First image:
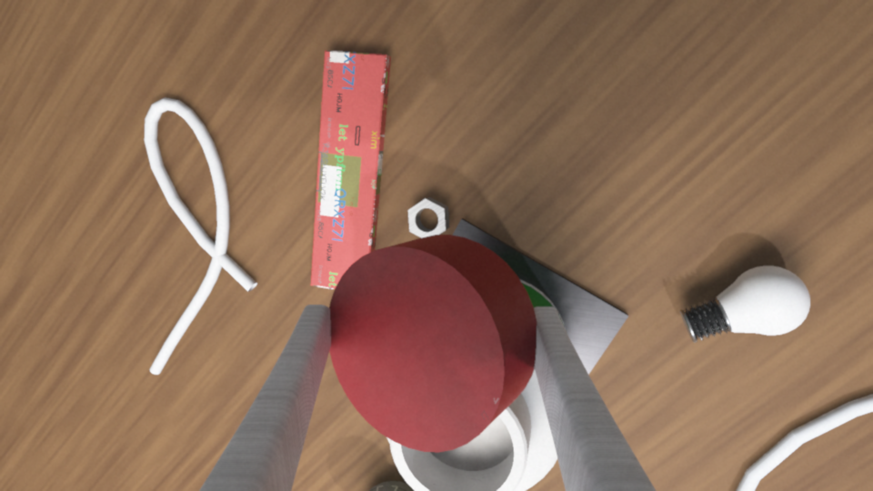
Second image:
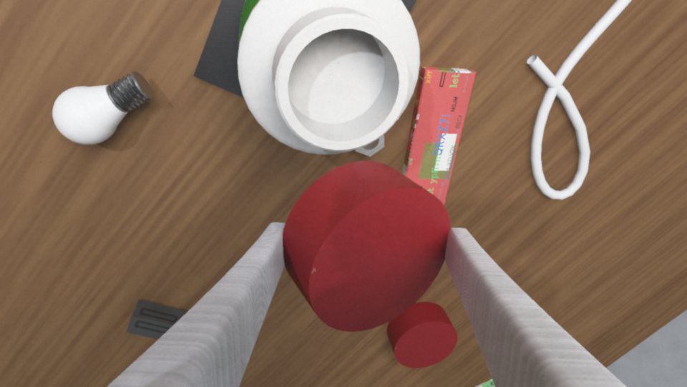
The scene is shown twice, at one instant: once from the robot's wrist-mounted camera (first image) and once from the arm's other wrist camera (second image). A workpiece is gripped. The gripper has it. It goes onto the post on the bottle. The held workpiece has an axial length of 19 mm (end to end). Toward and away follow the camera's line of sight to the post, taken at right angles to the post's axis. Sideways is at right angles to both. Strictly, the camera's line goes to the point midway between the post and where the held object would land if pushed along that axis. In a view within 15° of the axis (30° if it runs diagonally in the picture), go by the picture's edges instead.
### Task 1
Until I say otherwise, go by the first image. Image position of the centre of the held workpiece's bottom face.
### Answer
(450, 326)
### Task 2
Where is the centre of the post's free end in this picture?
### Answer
(455, 448)
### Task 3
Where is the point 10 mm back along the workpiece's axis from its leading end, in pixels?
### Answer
(429, 338)
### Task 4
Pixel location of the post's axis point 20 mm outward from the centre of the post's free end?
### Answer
(440, 489)
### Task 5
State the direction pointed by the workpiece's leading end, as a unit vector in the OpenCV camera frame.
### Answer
[0.53, -0.16, 0.83]
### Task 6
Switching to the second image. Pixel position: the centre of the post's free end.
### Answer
(344, 88)
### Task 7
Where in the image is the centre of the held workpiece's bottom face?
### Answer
(350, 230)
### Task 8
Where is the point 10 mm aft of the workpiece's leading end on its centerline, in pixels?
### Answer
(367, 246)
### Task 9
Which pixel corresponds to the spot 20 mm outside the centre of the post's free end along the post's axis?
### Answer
(360, 110)
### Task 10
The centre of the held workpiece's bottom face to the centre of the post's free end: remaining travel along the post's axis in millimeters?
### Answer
13.7 mm
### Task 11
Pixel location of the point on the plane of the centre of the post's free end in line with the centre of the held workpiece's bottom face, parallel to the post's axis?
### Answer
(342, 207)
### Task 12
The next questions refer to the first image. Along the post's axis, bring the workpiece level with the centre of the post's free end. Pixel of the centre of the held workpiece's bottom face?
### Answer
(460, 311)
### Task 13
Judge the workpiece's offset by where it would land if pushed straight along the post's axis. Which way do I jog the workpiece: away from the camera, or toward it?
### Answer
away
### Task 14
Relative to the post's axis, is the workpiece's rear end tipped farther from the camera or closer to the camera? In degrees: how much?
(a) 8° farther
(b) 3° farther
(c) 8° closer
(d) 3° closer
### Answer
a
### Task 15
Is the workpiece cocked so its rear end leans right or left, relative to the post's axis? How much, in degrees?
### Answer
16° left
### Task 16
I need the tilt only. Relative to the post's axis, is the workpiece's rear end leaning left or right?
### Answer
left
